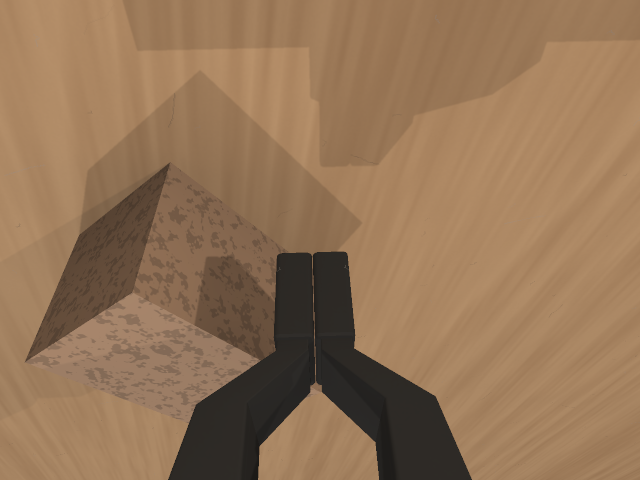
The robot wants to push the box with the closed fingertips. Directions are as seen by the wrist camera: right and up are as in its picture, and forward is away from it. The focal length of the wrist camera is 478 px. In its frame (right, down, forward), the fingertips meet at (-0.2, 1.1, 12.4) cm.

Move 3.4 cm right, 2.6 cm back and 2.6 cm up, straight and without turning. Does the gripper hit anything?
No

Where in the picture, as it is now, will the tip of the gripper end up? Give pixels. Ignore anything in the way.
(477, 164)

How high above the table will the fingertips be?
3.6 cm
